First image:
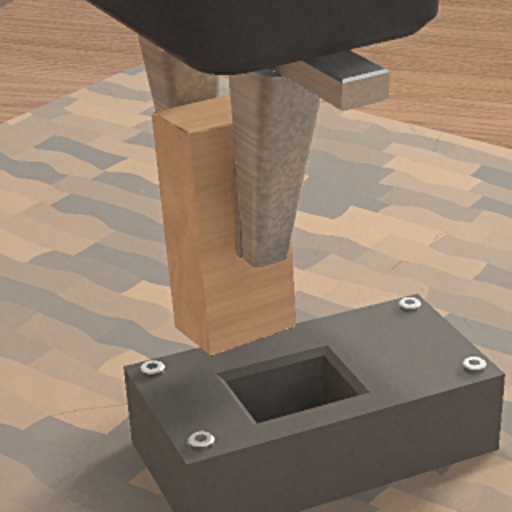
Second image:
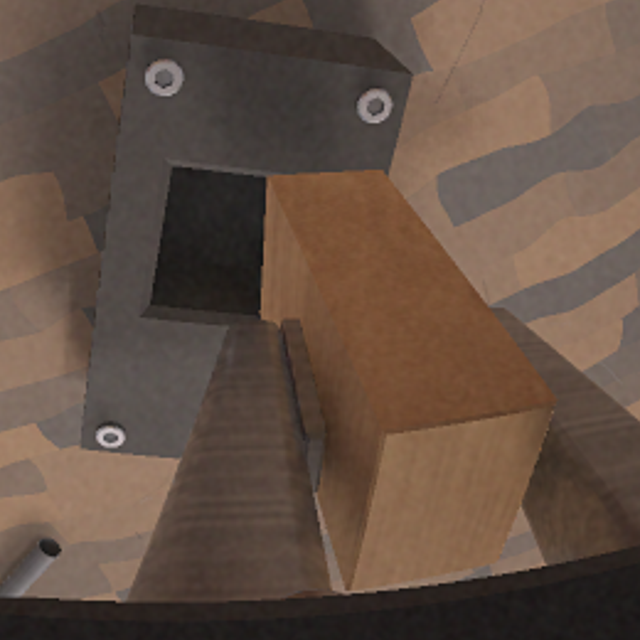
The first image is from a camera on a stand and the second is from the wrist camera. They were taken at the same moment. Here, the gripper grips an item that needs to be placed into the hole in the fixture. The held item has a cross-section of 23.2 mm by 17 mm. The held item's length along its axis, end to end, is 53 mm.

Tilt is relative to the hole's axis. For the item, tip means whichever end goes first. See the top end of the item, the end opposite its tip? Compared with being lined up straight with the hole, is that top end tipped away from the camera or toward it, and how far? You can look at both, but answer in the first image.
Away from the camera, 3 degrees.
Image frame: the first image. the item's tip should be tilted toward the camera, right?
no
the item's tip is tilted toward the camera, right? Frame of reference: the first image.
yes
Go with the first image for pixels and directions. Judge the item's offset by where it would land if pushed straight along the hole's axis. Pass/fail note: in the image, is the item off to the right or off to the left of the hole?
Off to the left
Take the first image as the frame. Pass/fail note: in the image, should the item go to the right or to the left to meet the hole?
To the right
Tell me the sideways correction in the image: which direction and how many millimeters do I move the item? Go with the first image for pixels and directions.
Right, 12.8 mm
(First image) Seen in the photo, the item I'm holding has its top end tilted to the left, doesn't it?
Yes
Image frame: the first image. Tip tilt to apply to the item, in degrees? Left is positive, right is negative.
+2°
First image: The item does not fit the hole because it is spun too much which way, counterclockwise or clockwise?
counterclockwise
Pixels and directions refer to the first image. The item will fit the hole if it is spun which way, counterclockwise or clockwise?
clockwise
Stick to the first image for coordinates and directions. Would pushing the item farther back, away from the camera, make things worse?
Yes
